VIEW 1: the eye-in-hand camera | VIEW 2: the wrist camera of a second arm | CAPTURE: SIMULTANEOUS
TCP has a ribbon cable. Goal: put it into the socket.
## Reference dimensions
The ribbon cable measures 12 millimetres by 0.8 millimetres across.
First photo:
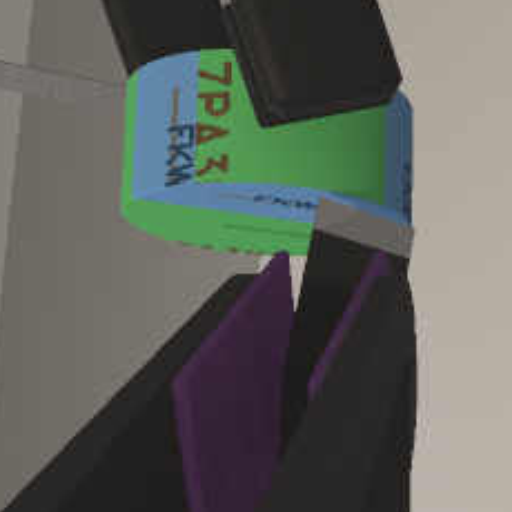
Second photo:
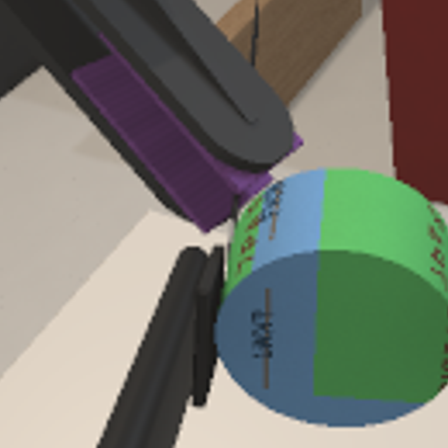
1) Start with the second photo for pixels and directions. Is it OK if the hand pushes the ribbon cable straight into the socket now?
Not yet. Tilt the ribbon cable's back end 3.5° to the right and 10.8° further from the camera, pivoting on its leading end. Shift the ribbon cable 22.6 mm to the right and 5.3 mm nearer to the camera. Then push it straight in.

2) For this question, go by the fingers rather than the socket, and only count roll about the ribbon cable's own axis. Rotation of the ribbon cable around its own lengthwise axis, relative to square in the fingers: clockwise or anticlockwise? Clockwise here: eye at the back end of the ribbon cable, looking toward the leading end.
clockwise
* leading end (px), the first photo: [368, 213]
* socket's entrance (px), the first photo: [276, 233]
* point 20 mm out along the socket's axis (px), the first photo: [271, 380]
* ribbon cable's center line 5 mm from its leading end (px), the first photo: [360, 252]
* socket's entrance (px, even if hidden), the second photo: [366, 265]
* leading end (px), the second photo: [230, 263]
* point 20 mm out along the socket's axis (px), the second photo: [368, 176]
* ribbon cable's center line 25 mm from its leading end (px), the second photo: [243, 139]
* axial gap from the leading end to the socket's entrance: 2.1 mm
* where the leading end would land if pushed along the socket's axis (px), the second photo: [228, 273]
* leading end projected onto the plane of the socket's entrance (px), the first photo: [368, 196]

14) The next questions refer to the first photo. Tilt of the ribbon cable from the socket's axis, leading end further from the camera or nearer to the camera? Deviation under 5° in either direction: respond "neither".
further

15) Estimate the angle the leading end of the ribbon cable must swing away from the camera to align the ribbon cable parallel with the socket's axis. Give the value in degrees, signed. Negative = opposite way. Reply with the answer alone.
-6.3

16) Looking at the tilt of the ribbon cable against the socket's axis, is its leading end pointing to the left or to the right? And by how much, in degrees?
9.4° right

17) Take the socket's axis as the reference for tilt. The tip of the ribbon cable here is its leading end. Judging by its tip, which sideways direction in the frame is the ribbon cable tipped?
Right

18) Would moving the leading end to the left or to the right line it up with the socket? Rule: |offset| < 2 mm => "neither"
left

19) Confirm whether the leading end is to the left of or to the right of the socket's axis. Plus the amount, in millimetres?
11.2 mm right
